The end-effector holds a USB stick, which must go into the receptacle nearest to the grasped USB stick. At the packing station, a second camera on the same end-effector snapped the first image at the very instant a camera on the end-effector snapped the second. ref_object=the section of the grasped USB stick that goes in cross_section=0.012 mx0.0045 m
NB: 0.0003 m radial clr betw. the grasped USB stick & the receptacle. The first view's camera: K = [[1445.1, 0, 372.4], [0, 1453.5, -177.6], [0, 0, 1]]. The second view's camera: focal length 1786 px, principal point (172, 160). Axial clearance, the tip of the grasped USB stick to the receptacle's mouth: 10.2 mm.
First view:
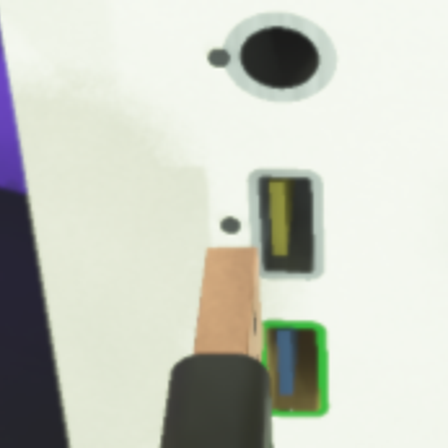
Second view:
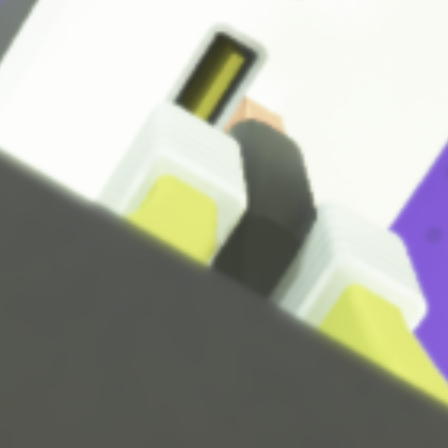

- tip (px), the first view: (235, 293)
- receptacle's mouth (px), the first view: (286, 225)
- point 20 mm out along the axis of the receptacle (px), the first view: (266, 403)
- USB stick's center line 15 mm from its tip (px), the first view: (220, 440)
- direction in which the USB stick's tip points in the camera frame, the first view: [0.00, -0.50, 0.86]
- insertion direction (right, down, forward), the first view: [0.04, -0.51, 0.86]
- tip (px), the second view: (232, 155)
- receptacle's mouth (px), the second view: (207, 91)
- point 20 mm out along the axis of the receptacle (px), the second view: (218, 149)
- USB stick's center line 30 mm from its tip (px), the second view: (244, 257)
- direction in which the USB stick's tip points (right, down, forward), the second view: [0.00, -0.29, 0.96]
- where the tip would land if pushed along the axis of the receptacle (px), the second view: (226, 125)
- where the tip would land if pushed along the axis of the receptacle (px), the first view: (248, 208)

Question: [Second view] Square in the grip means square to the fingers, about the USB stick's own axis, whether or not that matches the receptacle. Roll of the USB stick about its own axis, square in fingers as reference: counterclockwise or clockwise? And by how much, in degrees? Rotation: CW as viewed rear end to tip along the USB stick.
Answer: 0°

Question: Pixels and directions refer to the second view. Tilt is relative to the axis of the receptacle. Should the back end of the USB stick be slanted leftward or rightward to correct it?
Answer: It should be slanted rightward.

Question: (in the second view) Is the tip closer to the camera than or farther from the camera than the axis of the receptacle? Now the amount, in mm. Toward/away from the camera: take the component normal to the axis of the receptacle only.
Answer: farther, 4 mm

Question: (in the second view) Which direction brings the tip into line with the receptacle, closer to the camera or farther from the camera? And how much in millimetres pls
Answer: closer, 4 mm

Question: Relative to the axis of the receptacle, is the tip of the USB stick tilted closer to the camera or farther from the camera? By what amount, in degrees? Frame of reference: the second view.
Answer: farther, 1°

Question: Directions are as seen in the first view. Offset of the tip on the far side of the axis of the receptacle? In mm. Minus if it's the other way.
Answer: -2

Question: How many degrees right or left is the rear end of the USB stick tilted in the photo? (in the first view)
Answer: 2° right.

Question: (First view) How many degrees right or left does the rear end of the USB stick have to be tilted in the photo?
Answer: 2° left.
